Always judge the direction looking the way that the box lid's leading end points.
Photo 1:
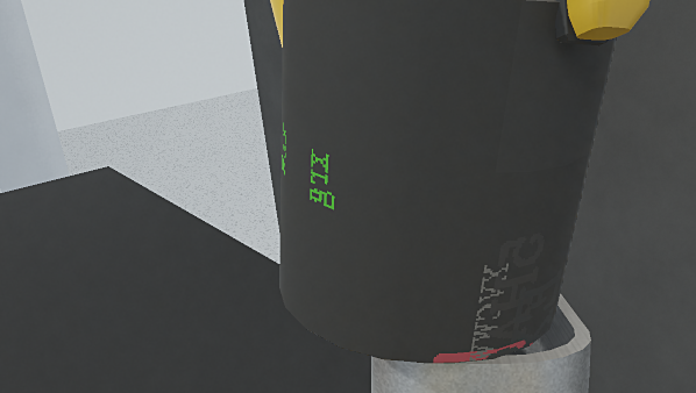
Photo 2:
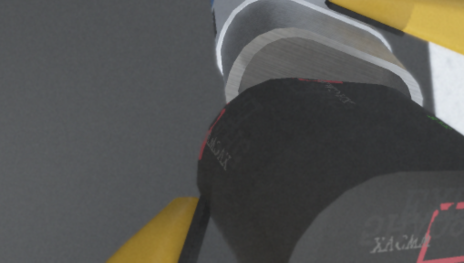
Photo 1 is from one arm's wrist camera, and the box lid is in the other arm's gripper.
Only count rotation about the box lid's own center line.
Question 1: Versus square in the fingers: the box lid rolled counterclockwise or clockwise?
clockwise
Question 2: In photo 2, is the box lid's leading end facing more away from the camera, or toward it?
away
